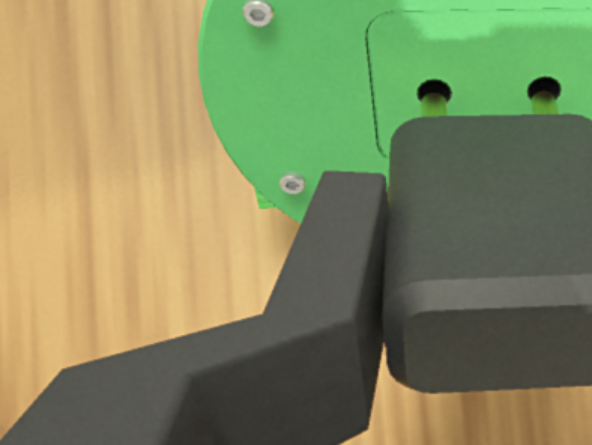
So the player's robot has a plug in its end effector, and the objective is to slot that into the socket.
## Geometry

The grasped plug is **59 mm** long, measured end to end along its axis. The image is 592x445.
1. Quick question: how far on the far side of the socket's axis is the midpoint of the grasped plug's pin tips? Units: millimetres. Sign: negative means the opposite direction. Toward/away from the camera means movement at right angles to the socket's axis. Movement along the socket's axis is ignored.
1.8
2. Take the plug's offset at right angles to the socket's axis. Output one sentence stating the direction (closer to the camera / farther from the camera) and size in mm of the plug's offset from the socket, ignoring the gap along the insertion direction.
The plug is 1.8 mm farther from the camera.
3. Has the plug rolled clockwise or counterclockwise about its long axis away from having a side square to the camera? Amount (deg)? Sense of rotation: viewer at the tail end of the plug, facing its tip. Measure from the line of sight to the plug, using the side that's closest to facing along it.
7° clockwise
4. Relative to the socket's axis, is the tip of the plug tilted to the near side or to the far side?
far side
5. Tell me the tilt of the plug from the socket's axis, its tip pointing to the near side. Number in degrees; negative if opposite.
-6
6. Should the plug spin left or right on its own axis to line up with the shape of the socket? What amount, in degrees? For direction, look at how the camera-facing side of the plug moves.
1° left
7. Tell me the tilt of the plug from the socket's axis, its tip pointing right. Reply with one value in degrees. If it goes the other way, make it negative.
-1
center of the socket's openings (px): (489, 91)
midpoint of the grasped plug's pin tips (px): (488, 101)
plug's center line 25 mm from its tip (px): (499, 186)
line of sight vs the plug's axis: 31°
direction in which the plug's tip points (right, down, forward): [-0.10, -0.62, 0.78]
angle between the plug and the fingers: 8°
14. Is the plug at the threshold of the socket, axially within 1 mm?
yes
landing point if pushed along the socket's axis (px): (488, 100)
